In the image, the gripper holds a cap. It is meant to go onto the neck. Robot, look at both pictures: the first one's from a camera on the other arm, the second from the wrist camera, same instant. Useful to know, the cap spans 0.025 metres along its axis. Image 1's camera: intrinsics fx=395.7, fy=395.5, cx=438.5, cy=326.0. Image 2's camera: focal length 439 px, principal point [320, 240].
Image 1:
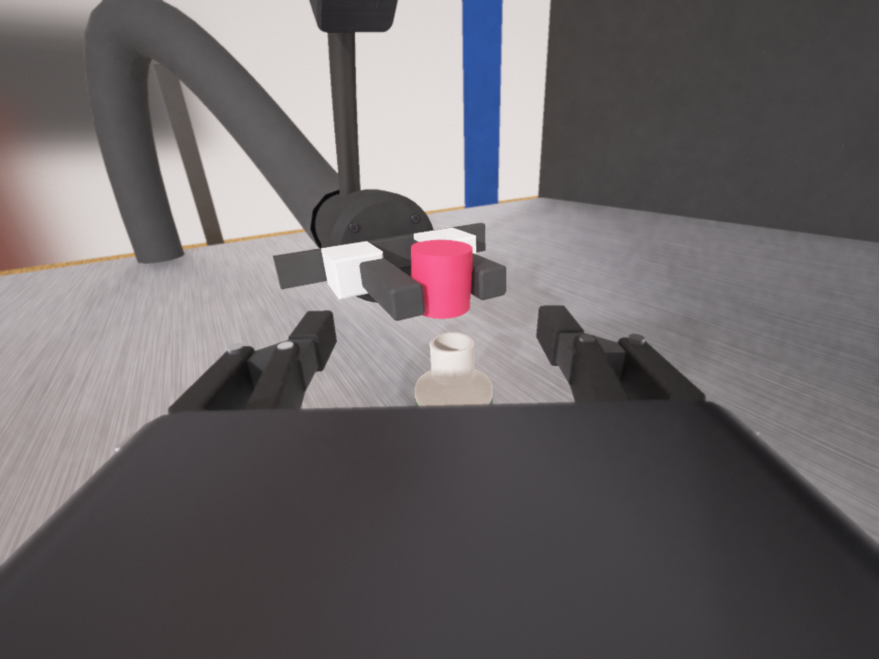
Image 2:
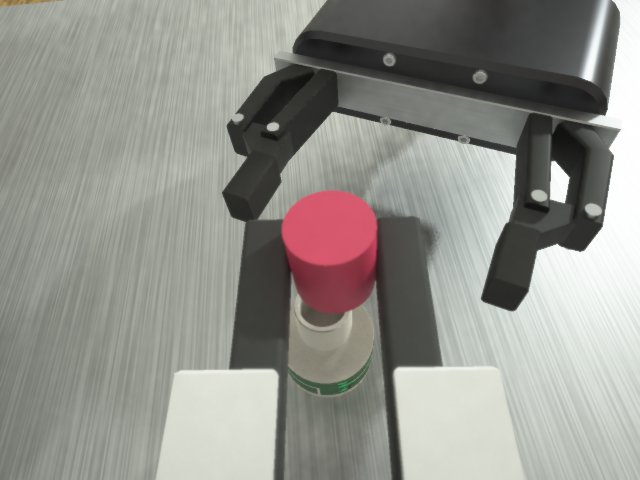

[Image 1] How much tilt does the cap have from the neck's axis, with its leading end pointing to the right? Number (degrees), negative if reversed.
-3
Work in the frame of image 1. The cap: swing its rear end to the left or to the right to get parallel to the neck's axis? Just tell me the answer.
Left
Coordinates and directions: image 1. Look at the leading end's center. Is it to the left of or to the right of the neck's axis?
Left
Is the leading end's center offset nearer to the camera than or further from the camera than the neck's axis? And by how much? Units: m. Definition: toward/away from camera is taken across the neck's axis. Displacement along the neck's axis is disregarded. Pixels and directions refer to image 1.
Nearer, 0.0019 m
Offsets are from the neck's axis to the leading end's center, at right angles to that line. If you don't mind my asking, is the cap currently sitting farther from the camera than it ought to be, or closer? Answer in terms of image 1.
closer
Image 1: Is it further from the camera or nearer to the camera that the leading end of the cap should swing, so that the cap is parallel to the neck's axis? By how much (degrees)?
Nearer, 1°
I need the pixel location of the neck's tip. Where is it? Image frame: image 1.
[452, 342]
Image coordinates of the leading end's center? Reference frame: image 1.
[441, 306]
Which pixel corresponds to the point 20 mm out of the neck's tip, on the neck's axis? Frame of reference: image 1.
[450, 299]
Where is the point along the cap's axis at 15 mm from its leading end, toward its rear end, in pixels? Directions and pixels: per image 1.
[441, 272]
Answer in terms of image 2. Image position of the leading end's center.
[334, 277]
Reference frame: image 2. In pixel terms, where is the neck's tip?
[322, 304]
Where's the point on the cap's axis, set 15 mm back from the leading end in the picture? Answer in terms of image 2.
[331, 248]
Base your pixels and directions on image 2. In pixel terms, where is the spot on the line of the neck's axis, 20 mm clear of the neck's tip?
[319, 274]
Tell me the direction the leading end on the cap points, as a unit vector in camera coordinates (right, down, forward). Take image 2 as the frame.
[0.09, 0.59, 0.80]
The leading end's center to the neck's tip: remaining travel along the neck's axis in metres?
0.0178 m
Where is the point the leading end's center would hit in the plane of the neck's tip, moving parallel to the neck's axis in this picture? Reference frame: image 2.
[336, 304]
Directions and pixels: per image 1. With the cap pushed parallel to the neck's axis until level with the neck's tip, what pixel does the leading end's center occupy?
[442, 344]
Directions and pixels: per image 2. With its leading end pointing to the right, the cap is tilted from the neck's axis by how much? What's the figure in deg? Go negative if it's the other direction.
+2
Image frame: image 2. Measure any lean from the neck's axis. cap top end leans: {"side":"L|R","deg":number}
{"side":"L","deg":2}
